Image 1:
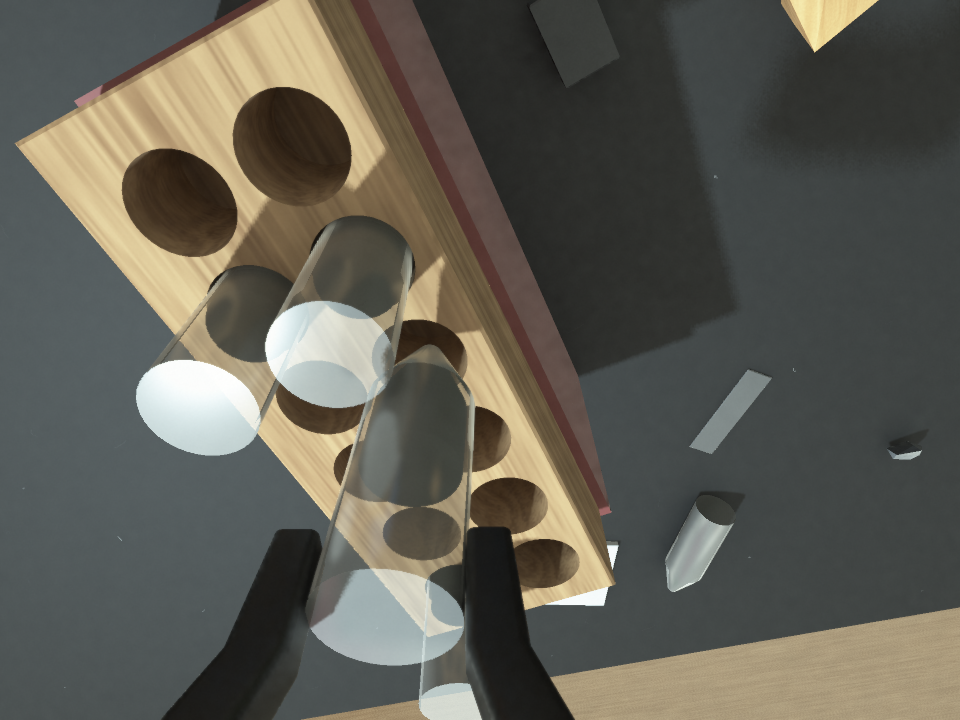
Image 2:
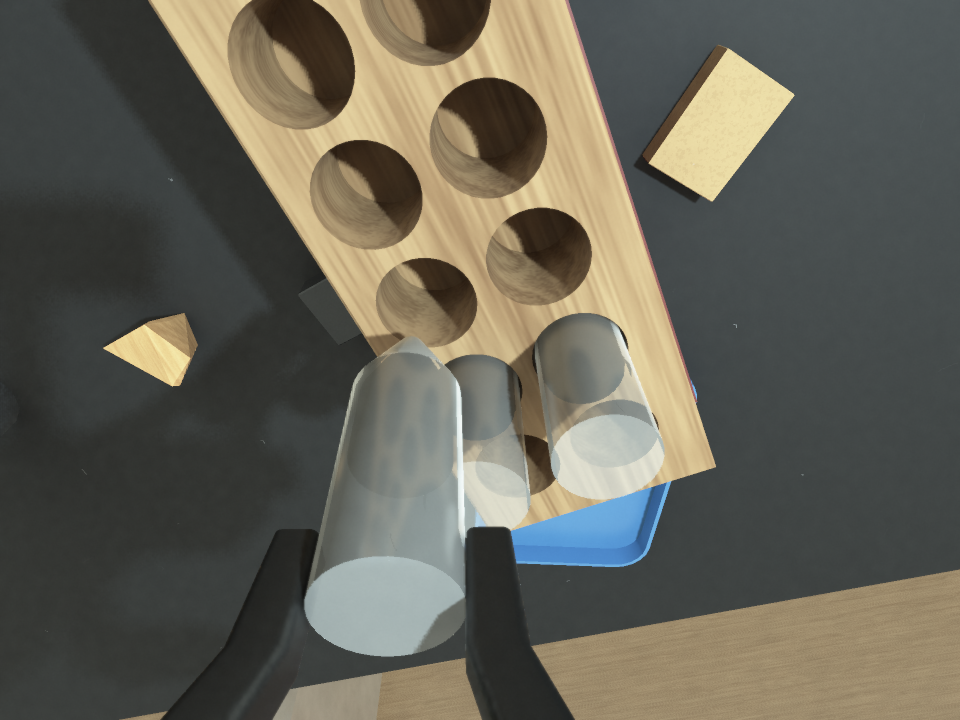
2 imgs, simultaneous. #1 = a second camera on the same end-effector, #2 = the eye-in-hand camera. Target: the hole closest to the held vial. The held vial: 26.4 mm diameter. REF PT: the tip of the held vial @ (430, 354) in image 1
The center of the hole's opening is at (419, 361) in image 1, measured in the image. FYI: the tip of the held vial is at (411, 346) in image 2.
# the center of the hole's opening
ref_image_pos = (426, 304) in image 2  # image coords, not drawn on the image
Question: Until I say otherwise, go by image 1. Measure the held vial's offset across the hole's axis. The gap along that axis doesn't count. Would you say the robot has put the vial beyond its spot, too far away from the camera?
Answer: No
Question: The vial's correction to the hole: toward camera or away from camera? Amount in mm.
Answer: Away from camera, 8.5 mm.
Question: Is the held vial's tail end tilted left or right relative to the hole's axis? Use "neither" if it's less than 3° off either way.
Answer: neither
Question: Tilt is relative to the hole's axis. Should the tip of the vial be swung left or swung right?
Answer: It should be swung left.
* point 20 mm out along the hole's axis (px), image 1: (414, 402)
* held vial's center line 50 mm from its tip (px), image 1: (408, 484)
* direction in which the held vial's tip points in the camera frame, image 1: [0.03, -0.55, 0.84]
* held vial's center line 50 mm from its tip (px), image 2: (399, 474)
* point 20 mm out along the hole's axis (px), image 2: (421, 342)
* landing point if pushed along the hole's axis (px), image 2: (414, 329)
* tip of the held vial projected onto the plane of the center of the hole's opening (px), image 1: (432, 337)
